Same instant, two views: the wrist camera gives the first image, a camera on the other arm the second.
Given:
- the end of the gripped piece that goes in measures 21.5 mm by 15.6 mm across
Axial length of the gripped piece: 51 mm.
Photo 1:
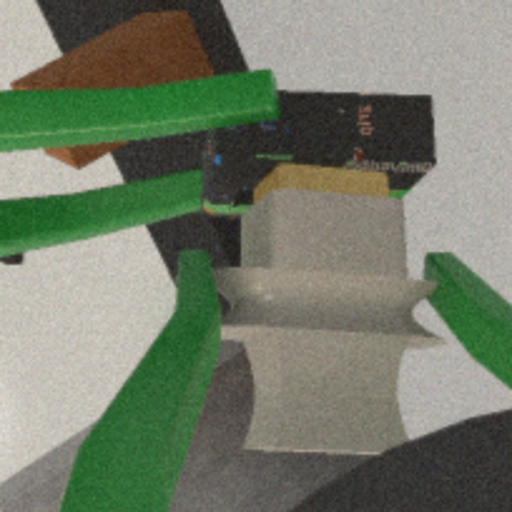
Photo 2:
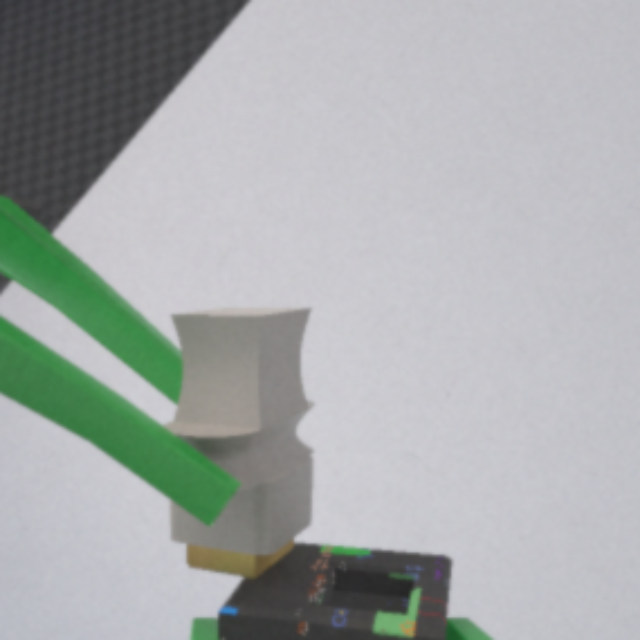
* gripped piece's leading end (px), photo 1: (318, 179)
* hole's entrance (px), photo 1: (286, 203)
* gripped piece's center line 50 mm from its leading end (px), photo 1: (324, 443)
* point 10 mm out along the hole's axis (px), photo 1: (287, 246)
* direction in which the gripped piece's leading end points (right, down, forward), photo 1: [0.04, -0.96, 0.29]
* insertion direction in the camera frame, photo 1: [0.04, -0.96, 0.29]
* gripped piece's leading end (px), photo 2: (242, 558)
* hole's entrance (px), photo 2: (368, 586)
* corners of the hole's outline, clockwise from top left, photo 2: (334, 563), (415, 571), (407, 613), (316, 603)
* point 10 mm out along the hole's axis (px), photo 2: (371, 540)
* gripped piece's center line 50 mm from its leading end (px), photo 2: (243, 318)
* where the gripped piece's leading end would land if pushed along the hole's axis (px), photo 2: (242, 570)
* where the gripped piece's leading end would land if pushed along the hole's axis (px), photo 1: (318, 165)
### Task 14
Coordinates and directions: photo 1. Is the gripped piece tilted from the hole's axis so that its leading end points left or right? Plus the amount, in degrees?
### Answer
0 deg
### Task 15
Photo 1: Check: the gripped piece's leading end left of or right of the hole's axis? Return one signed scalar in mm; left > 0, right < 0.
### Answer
-6.7
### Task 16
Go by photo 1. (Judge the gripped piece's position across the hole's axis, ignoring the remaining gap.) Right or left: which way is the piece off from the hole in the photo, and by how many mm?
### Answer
Right, 6.7 mm
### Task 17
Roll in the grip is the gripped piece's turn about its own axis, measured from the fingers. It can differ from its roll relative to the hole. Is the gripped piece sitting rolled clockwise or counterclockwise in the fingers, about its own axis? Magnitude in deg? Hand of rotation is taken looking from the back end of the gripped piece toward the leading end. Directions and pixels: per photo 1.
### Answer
clockwise, 10 deg
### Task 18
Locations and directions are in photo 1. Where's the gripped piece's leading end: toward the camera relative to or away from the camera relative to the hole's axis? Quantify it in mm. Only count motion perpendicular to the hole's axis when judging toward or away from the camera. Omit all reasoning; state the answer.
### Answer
toward, 26.4 mm
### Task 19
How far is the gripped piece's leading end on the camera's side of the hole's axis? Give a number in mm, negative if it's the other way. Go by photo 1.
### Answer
+26.4
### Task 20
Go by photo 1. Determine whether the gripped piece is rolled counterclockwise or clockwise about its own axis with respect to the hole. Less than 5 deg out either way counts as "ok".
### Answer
clockwise
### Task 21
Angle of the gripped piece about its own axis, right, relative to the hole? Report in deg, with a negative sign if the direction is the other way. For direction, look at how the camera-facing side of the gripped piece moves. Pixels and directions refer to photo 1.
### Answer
+10
